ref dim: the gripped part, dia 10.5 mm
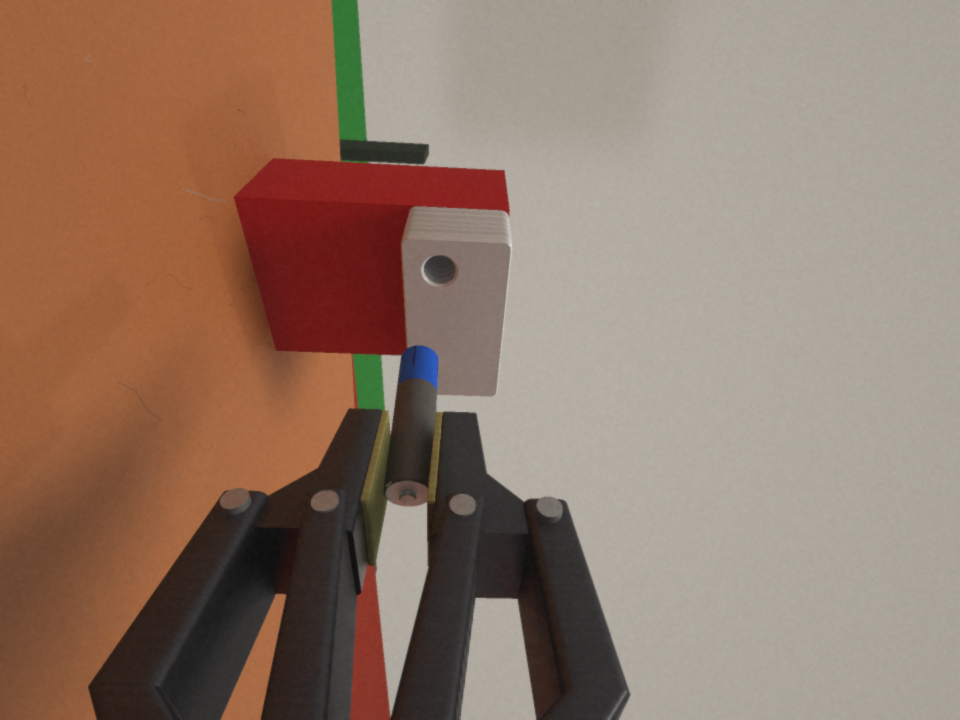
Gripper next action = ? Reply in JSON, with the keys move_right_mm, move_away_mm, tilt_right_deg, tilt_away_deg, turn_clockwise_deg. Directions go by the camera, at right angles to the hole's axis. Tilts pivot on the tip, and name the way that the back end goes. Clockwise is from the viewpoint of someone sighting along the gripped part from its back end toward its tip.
{"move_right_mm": 2.6, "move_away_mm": -4.9, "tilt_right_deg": -2, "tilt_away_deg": -1, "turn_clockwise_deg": 0}
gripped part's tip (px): (419, 358)
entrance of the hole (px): (439, 271)
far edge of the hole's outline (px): (437, 285)
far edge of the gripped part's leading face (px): (418, 371)
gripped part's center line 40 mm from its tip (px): (409, 478)
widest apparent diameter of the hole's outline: 32 px
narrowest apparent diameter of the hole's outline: 28 px
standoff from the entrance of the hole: 41.6 mm
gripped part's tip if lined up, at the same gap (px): (430, 346)
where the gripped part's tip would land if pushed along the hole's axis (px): (430, 282)
